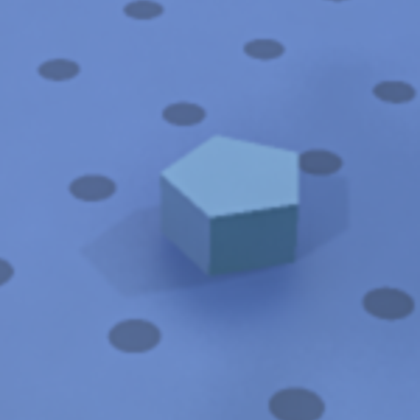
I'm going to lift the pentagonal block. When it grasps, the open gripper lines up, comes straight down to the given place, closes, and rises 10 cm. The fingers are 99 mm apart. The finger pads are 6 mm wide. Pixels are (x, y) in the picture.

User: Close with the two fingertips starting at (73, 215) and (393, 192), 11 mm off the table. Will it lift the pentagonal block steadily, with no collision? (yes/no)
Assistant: yes
